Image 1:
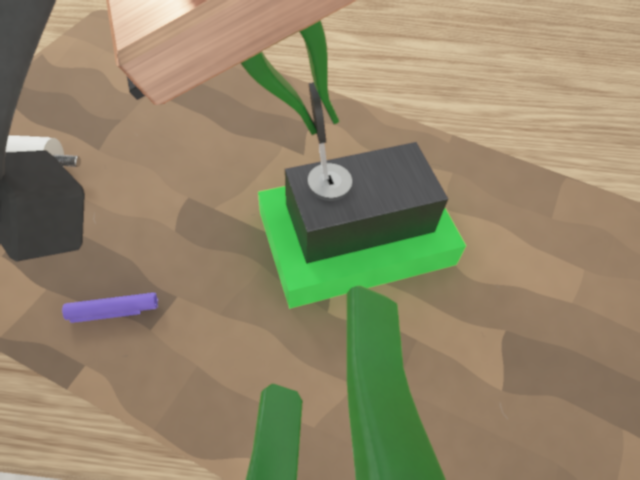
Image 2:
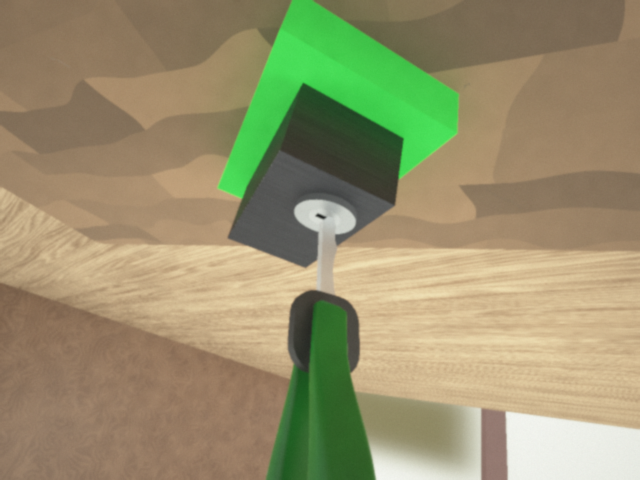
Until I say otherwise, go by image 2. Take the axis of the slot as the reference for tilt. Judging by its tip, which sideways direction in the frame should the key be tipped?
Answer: Right
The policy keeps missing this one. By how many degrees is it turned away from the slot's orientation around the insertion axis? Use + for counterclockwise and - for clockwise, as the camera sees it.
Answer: -8°
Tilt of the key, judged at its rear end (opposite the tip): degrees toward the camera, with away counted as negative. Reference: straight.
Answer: 3°
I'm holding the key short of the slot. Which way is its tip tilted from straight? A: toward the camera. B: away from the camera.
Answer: B
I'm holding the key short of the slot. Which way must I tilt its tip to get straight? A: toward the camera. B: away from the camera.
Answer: A
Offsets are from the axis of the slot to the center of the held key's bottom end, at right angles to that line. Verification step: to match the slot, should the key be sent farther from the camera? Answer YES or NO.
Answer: YES
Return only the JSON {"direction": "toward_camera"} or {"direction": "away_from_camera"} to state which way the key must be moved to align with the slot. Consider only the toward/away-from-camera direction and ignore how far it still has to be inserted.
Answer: {"direction": "away_from_camera"}
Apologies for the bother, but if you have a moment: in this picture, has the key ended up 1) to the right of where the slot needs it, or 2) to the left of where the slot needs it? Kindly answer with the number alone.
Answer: 1
